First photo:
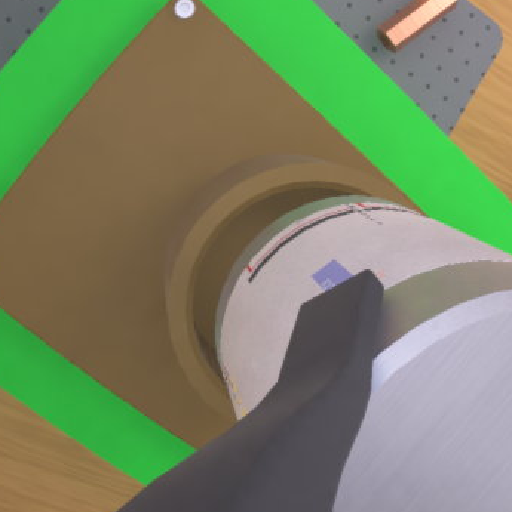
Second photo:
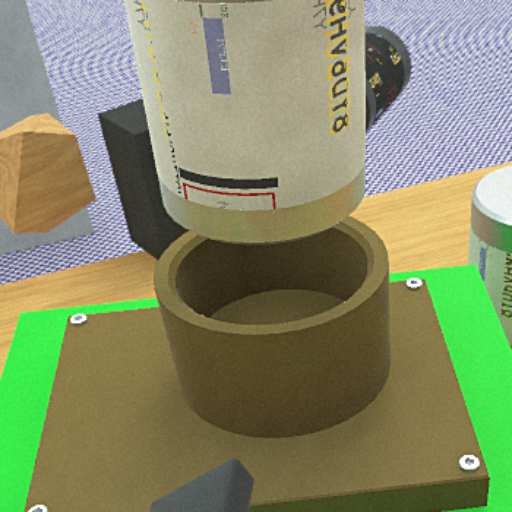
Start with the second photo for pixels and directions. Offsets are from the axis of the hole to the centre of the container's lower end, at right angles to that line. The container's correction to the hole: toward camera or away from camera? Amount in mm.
Toward camera, 3.1 mm.
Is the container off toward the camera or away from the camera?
away from the camera
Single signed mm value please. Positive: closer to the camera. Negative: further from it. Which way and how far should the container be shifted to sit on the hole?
3.1
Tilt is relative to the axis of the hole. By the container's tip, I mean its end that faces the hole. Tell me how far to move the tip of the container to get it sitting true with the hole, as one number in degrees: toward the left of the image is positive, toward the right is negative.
-2°
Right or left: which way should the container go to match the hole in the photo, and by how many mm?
Left, 1.0 mm
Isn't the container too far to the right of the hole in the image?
Yes
